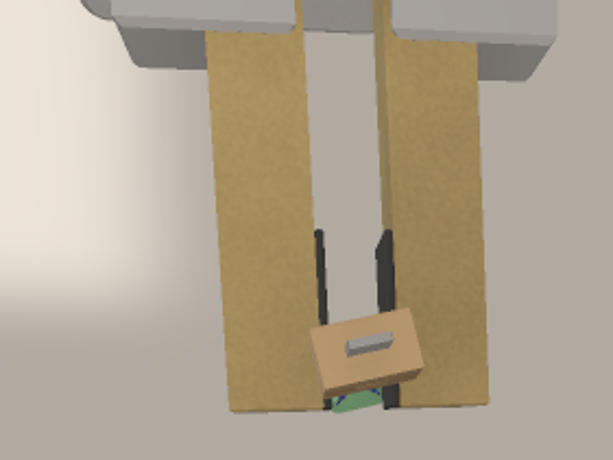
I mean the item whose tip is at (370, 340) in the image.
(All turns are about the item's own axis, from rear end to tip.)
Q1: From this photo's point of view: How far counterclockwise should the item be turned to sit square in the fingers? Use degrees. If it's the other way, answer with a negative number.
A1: -11
